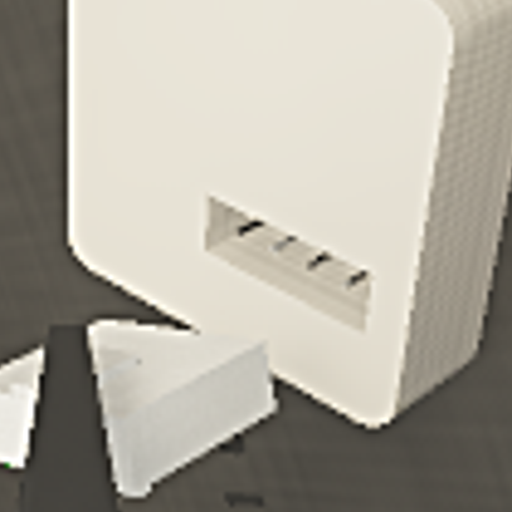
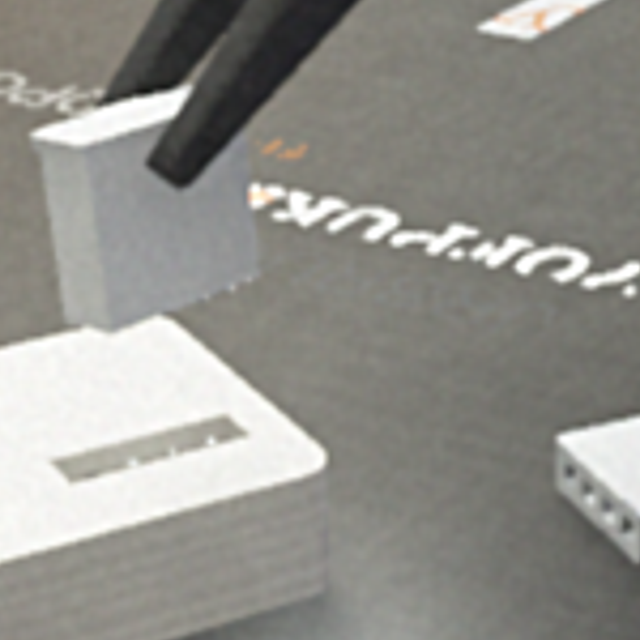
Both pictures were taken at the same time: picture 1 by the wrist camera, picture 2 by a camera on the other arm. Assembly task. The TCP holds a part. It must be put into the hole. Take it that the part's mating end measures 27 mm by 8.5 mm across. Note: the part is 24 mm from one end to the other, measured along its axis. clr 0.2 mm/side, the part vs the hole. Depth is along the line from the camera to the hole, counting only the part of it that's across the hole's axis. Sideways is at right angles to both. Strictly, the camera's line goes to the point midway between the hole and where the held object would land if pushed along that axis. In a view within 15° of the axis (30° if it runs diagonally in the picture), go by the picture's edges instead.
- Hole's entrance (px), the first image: (283, 262)
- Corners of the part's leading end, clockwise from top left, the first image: (105, 318), (266, 339), (277, 408), (116, 379)
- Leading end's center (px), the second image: (165, 301)
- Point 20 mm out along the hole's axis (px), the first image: (180, 321)
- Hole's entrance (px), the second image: (150, 448)
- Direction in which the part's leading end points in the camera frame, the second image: [0.04, 0.85, 0.53]
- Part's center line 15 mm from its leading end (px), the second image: (151, 187)
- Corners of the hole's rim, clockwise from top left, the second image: (45, 459), (226, 412), (254, 436), (70, 486)
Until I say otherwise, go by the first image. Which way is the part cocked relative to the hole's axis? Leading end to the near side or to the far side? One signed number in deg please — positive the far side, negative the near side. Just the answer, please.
4
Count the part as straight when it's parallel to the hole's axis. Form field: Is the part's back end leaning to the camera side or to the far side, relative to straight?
The back end leans 4° to the camera side.
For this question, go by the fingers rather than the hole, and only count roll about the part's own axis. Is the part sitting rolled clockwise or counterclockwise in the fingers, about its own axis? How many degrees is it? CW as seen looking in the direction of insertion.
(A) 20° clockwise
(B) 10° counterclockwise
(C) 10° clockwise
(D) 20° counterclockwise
D
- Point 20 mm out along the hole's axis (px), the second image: (135, 312)
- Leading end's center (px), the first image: (186, 361)
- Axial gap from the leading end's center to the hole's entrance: 22.1 mm
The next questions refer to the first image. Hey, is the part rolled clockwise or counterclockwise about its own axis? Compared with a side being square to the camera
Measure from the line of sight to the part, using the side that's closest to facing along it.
Clockwise
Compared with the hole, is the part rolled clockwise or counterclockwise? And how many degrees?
Counterclockwise, 20°
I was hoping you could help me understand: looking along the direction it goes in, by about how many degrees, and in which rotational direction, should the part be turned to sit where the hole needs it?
20° clockwise
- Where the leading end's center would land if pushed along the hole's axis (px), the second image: (181, 451)
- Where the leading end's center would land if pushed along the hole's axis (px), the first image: (299, 292)
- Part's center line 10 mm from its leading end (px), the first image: (130, 390)
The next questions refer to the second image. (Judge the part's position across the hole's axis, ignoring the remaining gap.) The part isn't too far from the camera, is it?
No, it isn't.
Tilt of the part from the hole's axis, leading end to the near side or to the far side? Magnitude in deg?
Near side, 4°
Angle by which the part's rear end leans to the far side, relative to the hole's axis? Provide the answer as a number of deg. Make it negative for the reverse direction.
4
